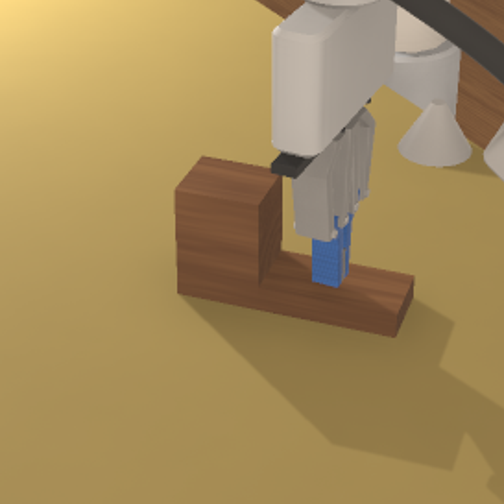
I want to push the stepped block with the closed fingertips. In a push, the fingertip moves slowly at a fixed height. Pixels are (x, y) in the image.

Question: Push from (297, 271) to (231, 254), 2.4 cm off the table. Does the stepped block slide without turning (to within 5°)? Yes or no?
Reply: No
